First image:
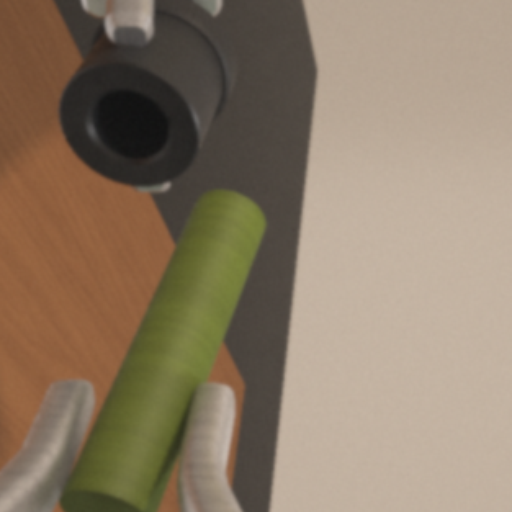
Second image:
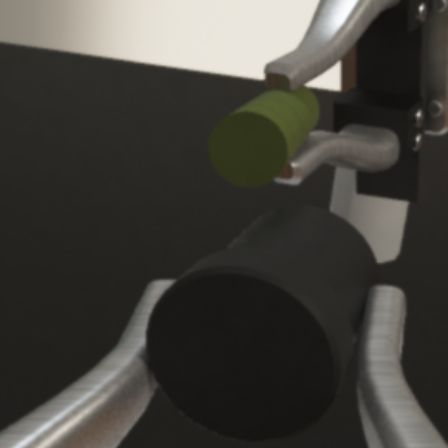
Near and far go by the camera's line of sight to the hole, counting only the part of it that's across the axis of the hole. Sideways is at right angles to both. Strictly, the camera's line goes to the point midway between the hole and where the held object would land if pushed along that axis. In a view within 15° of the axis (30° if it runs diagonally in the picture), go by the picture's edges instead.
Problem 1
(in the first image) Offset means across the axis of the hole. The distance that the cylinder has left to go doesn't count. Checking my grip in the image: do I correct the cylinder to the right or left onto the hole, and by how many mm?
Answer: Left, 24.5 mm
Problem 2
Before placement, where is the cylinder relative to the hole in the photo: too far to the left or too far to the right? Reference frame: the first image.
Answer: It's too far to the right.
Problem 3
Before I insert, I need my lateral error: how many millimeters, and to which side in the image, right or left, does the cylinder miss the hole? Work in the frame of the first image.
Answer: 24.5 mm, right
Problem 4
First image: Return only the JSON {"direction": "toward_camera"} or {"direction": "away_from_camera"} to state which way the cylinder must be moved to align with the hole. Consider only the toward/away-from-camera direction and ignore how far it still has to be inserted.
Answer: {"direction": "toward_camera"}
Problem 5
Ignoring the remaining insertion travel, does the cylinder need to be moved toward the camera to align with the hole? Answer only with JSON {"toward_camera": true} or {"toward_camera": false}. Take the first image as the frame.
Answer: {"toward_camera": true}
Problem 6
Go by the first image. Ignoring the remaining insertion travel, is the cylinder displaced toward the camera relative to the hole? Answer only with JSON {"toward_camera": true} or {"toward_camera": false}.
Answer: {"toward_camera": false}
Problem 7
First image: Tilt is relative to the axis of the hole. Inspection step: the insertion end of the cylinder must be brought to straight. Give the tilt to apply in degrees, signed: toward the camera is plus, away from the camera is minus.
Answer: -13.1°
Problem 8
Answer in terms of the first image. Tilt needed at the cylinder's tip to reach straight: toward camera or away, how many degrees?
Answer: Away, 13.1°
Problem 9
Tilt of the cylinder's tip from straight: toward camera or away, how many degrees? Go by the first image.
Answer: Toward, 13.1°
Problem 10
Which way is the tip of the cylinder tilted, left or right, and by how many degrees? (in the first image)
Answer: Right, 1.9 degrees
